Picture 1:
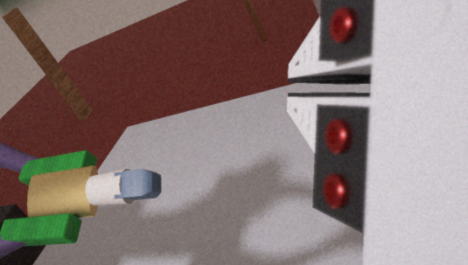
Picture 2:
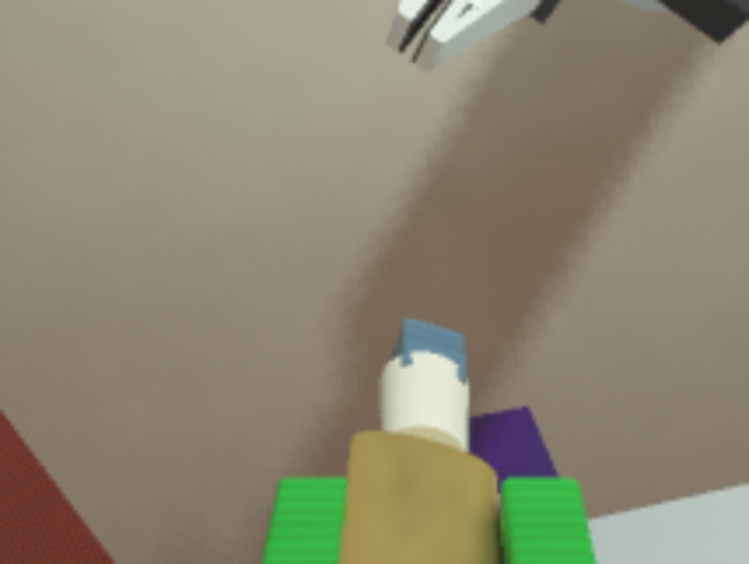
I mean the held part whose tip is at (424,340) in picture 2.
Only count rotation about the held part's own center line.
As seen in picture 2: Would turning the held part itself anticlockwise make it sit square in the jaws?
yes

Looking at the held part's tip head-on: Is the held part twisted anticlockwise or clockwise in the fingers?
anticlockwise

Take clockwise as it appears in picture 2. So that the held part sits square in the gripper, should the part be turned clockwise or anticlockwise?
anticlockwise
